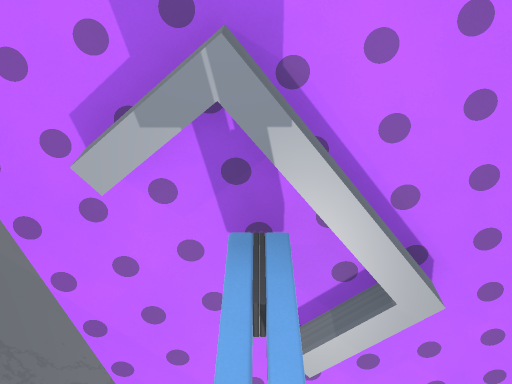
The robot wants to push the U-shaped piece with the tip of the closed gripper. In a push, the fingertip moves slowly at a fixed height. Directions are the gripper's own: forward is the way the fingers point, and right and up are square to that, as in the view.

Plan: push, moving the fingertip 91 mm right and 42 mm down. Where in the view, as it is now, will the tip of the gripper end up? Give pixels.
[463, 323]

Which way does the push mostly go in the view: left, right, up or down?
right

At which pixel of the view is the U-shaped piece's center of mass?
[299, 215]

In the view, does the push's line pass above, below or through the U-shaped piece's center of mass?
Below it

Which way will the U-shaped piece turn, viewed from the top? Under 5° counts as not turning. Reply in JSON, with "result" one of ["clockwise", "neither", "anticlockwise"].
{"result": "anticlockwise"}

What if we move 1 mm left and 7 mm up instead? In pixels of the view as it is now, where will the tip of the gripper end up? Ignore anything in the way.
[257, 232]
